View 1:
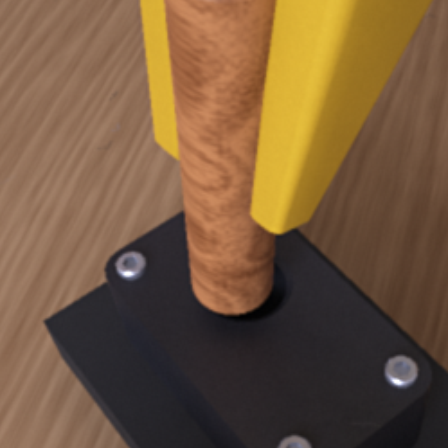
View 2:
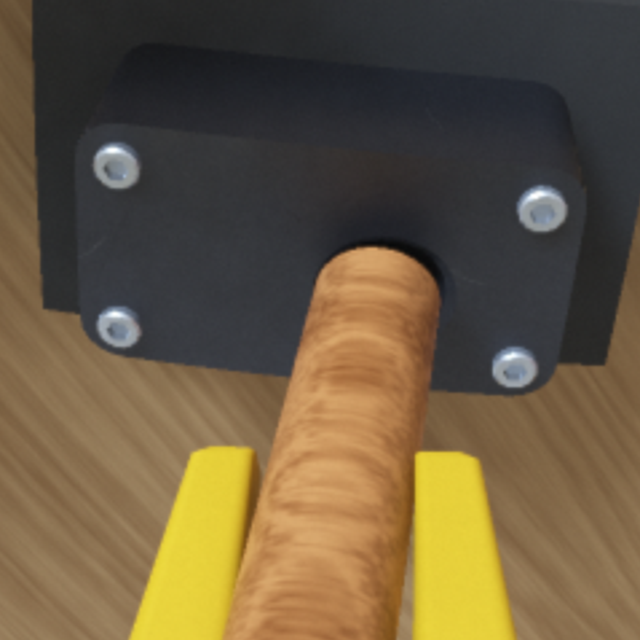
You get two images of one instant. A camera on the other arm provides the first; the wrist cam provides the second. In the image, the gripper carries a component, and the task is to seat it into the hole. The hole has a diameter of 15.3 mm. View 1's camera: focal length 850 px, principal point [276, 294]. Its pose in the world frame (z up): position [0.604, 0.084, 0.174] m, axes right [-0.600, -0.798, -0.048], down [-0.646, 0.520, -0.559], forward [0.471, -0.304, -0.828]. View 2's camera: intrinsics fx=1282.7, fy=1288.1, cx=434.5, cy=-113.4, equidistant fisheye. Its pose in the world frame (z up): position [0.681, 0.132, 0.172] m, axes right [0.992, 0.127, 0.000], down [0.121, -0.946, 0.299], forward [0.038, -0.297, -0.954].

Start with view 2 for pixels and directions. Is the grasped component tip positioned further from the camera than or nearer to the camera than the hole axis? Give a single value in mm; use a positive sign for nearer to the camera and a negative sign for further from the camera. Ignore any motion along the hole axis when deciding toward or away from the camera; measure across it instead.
3.7
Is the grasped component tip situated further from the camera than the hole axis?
no
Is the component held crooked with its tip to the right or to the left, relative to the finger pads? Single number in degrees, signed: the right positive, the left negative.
5
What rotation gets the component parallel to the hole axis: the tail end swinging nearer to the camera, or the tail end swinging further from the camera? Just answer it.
nearer
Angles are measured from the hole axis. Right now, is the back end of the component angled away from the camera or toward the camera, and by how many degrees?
Away from the camera, 2 degrees
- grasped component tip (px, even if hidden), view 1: [232, 281]
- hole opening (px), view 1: [247, 282]
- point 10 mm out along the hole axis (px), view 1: [242, 251]
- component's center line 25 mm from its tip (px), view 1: [230, 197]
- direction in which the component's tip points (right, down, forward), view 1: [-0.03, 0.53, 0.85]
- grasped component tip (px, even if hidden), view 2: [378, 294]
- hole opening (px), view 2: [384, 296]
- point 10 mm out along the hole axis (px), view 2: [381, 345]
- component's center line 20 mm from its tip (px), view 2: [356, 405]
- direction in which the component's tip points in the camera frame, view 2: [0.08, -0.33, 0.94]
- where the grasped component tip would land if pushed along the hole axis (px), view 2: [379, 272]
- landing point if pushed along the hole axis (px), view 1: [234, 296]
